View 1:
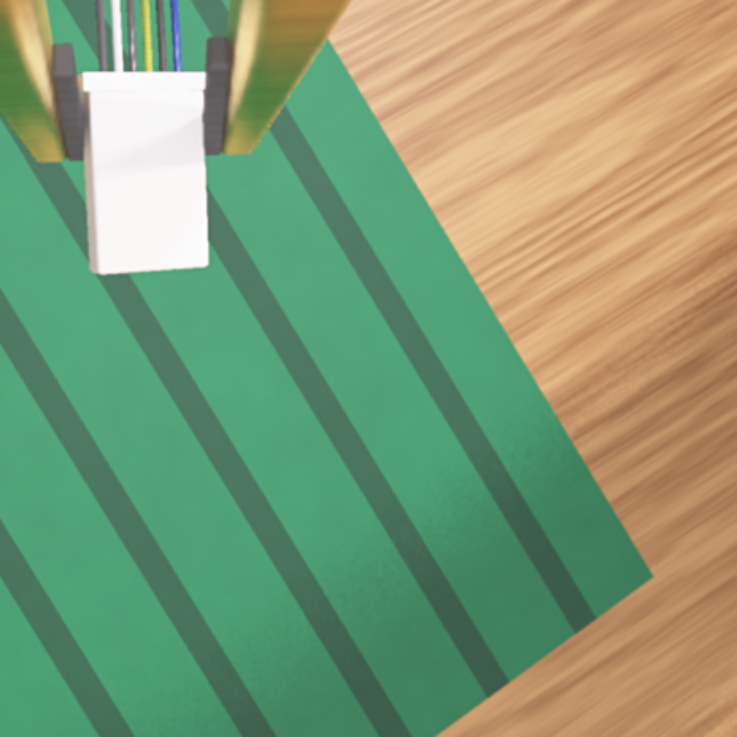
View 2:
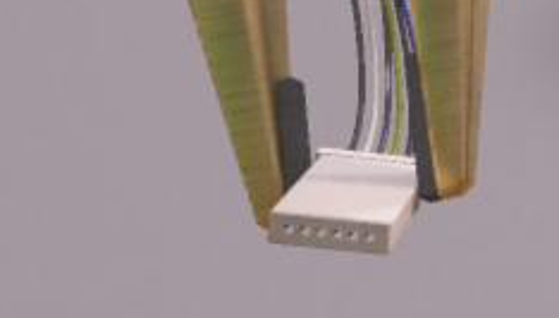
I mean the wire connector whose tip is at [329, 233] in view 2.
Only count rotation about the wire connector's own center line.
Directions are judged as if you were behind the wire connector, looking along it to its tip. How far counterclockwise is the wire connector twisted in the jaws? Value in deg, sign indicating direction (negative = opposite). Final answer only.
19

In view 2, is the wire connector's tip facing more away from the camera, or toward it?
toward
